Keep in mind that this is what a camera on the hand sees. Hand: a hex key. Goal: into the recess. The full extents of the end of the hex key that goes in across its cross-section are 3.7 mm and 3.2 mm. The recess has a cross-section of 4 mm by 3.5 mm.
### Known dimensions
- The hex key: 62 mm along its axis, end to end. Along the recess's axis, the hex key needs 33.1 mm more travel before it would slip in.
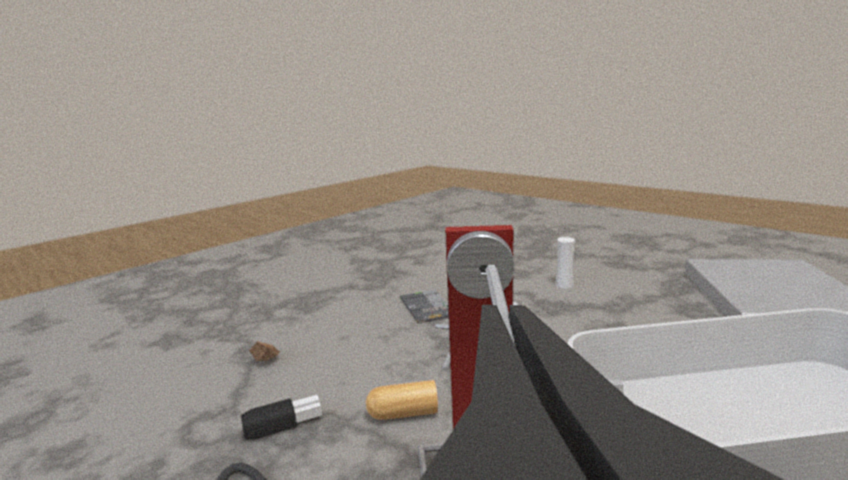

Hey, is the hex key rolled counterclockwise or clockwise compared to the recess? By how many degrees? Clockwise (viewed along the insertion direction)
2° clockwise
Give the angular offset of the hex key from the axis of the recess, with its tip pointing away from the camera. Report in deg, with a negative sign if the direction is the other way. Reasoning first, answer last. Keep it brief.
If it were straight, the hex key would be seen about 21° from end-on
It's seen about 25° from end-on
Its back end leans 25 - 21 = 4° away from the camera, so its tip points towards the camera
So: -4
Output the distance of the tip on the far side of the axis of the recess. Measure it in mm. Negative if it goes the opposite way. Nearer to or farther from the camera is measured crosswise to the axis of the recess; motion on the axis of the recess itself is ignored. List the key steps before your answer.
Tip at (491, 269), recess at (483, 269)
Gap along the axis ≈ 33.1 mm
Pushed straight in, it lands at (484, 239)
Its miss has a component of 29.0 px towards the camera
Scale that way ≈ 2.41 px/mm
Offset = 29.0 / 2.41 = 12.0 mm
So: -12.0
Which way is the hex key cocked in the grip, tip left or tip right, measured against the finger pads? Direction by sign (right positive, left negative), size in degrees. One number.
0
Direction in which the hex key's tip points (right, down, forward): [0.03, -0.36, 0.93]
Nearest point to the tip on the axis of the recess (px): (490, 304)
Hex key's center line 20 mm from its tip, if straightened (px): (496, 293)
